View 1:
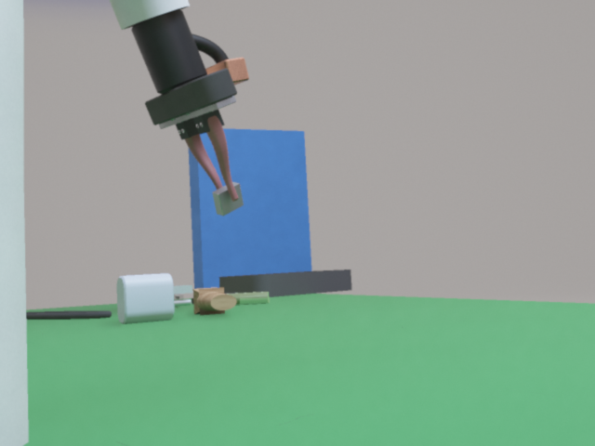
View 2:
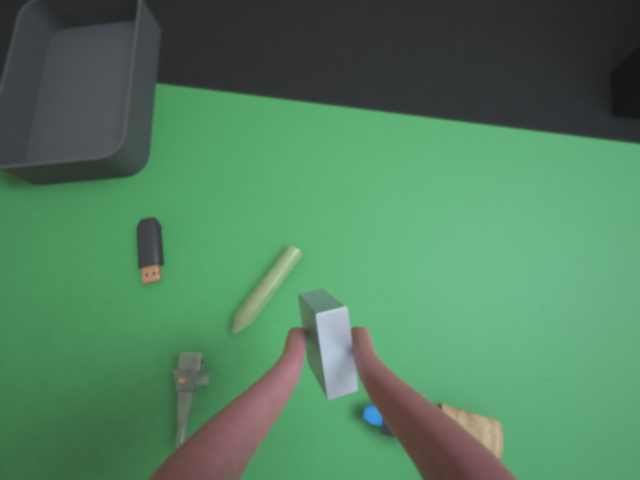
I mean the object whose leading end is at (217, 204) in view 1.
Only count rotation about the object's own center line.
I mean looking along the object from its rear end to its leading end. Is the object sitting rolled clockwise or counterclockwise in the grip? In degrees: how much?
Counterclockwise, 18°

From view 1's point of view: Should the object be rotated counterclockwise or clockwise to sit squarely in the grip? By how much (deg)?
Counterclockwise, 18°
